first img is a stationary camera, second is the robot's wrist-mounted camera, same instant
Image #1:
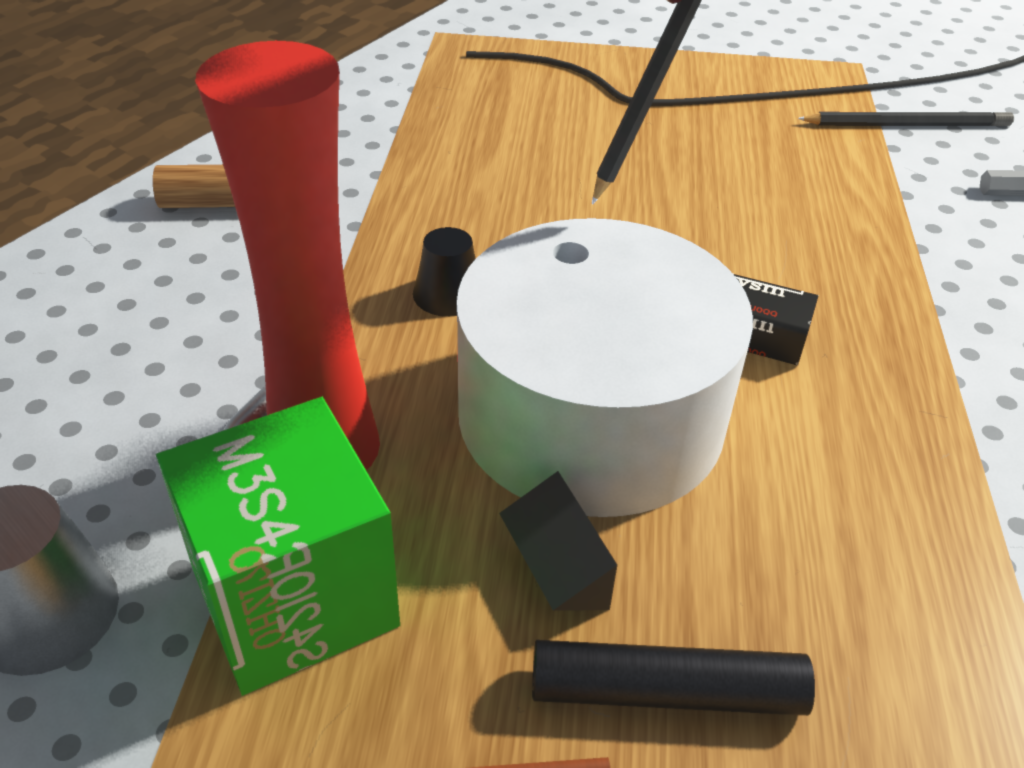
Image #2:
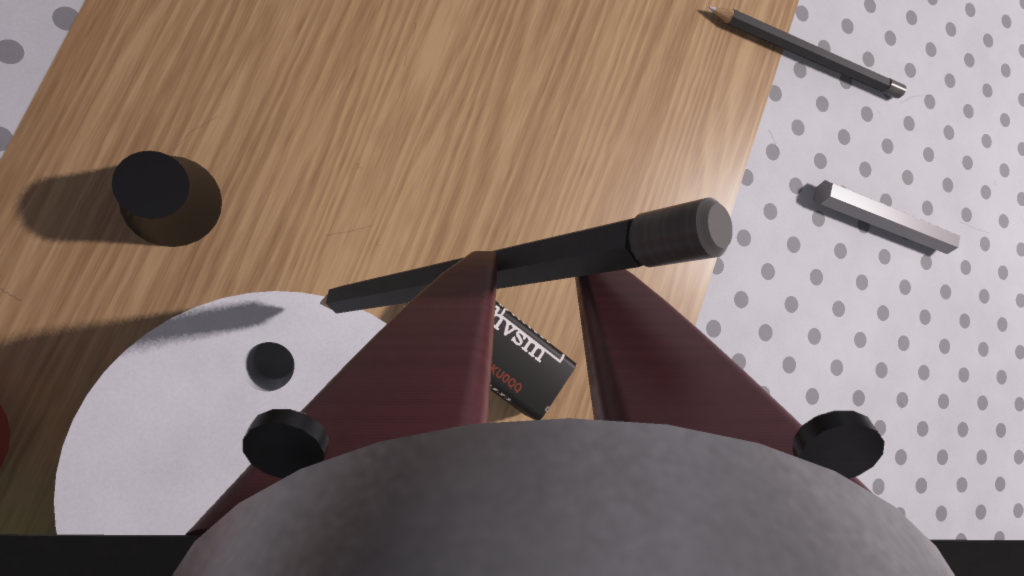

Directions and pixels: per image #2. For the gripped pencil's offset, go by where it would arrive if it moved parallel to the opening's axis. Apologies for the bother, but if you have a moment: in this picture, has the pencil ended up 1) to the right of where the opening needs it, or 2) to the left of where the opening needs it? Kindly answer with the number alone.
1
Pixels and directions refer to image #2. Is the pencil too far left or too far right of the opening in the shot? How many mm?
Right, 13.4 mm
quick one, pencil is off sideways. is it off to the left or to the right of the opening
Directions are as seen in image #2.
to the right
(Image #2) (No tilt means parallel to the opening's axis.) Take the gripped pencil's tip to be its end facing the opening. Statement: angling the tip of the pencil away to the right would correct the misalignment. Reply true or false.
true
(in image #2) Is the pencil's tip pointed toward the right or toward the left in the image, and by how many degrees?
Toward the left, 22°
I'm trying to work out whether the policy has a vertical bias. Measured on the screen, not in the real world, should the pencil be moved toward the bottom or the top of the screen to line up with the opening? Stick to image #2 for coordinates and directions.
Bottom
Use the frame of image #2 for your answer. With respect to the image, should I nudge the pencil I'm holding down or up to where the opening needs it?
down
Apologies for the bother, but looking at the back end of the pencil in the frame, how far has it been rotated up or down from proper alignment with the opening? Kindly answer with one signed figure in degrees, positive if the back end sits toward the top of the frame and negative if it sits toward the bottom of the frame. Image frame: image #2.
+4°
